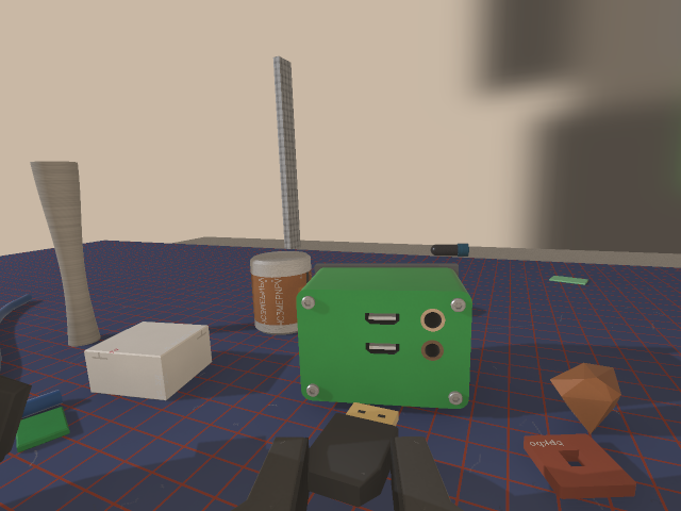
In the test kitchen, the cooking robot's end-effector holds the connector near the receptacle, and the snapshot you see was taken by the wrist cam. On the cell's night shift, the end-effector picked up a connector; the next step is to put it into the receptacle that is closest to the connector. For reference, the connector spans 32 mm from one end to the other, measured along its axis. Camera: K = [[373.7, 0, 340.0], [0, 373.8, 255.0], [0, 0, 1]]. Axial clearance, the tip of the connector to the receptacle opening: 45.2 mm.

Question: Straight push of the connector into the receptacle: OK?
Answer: Not yet. Swing the connector's tail end 15° to the right, pivoting on its tip. Then push it straight in.
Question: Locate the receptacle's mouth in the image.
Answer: (382, 348)
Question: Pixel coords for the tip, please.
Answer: (376, 413)
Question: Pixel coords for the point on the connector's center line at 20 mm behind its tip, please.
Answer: (352, 455)
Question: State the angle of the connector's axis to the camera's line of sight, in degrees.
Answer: 37°
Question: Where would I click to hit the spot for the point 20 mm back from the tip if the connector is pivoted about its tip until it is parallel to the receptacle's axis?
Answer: (371, 460)
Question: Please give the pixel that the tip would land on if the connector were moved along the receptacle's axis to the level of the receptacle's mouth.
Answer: (382, 348)
